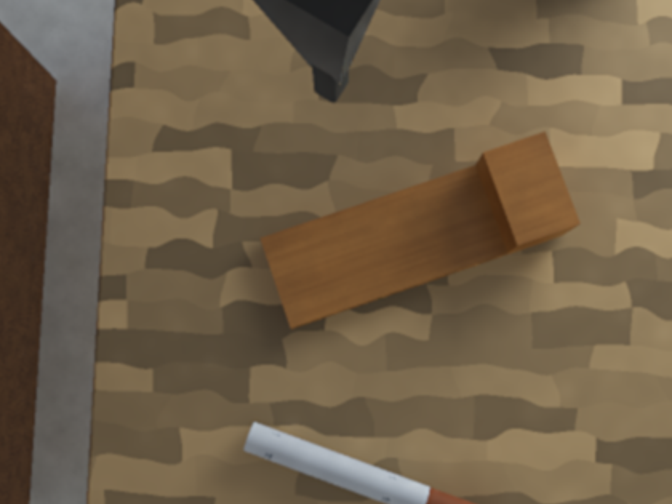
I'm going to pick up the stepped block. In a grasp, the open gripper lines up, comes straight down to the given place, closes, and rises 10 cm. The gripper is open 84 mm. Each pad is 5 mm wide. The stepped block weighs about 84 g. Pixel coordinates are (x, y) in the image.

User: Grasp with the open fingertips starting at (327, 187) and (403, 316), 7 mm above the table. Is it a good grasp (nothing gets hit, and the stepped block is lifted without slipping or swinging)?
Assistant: Yes.
